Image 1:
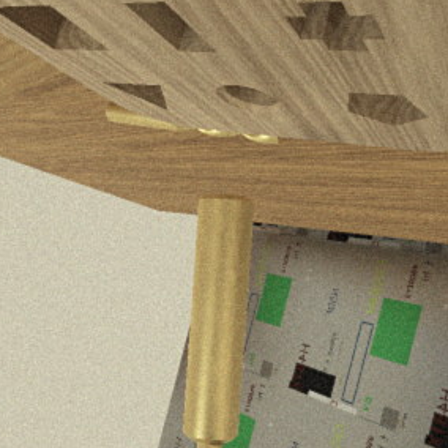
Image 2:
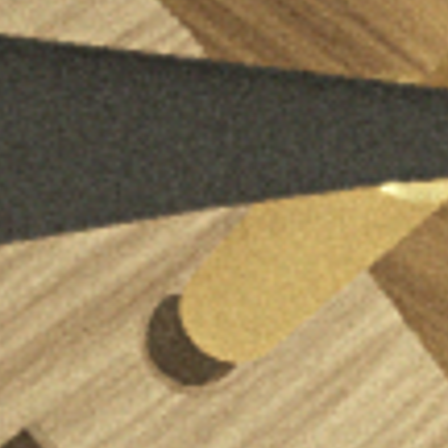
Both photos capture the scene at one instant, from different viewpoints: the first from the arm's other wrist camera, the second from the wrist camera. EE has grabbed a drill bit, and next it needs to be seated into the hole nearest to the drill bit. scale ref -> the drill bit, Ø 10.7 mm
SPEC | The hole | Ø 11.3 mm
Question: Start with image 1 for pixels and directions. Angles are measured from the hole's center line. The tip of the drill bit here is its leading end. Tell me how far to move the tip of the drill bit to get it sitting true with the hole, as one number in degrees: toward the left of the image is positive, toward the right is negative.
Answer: -11°
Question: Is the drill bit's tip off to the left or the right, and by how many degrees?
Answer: The left, 11°
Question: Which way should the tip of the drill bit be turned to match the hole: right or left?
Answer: Right
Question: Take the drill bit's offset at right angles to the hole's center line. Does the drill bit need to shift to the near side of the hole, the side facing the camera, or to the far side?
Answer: far
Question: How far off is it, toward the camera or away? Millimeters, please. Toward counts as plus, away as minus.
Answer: +3 mm
